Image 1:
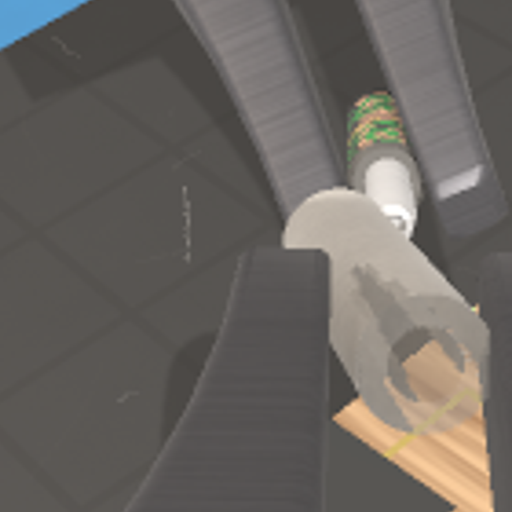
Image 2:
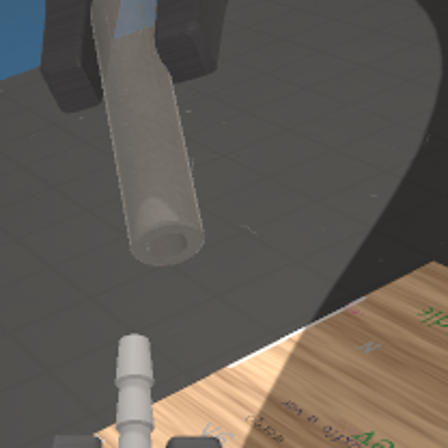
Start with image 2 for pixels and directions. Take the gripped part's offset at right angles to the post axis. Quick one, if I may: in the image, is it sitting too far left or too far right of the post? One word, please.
right

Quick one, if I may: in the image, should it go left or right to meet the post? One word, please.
left

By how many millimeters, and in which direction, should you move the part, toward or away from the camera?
2.3 mm away from the camera

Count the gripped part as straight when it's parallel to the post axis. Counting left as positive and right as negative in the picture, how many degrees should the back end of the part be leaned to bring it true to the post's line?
-8°

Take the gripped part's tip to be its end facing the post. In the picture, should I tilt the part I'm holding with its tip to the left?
Yes

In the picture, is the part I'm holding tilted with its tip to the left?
No

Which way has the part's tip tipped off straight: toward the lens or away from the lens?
Toward the lens, by 3°.
